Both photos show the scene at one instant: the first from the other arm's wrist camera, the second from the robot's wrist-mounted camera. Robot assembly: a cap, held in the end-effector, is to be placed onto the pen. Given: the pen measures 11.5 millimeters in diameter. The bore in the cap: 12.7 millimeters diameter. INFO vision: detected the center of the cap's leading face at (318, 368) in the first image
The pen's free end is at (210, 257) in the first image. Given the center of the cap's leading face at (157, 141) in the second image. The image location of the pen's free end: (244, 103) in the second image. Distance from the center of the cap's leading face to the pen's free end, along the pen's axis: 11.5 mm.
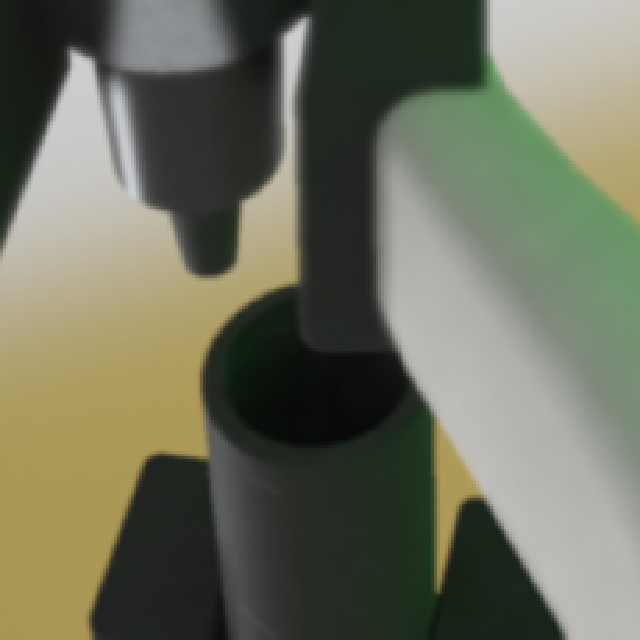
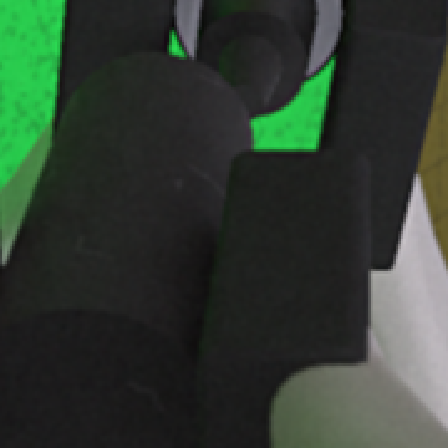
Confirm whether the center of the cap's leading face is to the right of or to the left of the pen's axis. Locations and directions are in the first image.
Right
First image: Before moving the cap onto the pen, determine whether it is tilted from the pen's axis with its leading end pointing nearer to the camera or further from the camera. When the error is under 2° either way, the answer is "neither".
neither
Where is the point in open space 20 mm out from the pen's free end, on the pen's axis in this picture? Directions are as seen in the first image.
(230, 443)
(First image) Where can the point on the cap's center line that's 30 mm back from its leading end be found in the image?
(333, 613)
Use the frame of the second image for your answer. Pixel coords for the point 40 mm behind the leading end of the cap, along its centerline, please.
(97, 373)
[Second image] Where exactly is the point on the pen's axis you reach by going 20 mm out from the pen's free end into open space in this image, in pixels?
(229, 193)
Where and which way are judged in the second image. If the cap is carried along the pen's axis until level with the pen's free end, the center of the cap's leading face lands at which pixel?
(170, 93)
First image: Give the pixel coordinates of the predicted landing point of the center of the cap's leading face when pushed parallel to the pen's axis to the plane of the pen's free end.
(311, 258)
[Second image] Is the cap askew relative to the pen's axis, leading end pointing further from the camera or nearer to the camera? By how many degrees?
0°
